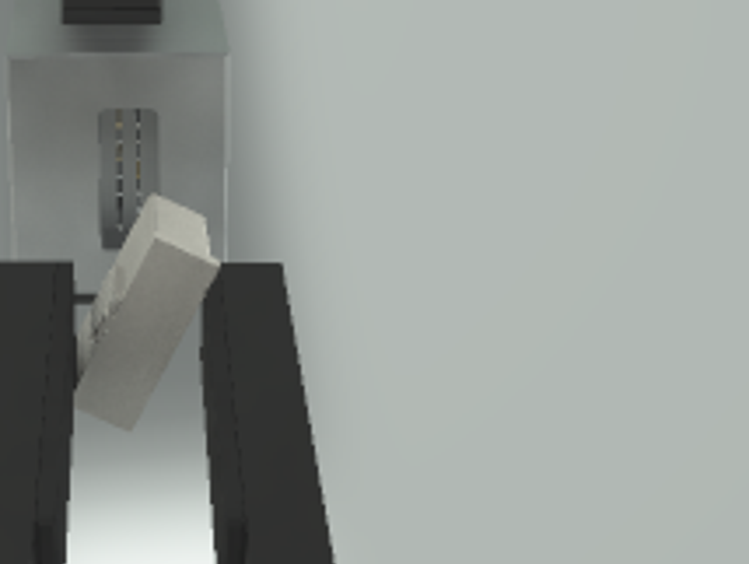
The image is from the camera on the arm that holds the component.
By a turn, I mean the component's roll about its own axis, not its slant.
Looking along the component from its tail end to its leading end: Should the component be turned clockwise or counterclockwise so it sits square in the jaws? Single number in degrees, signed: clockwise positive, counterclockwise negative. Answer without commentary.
-26

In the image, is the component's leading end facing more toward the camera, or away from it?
Away

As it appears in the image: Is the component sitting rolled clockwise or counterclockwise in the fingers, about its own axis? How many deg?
Clockwise, 26°

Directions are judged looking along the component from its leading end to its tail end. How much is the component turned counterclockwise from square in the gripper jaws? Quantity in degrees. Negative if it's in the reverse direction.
26
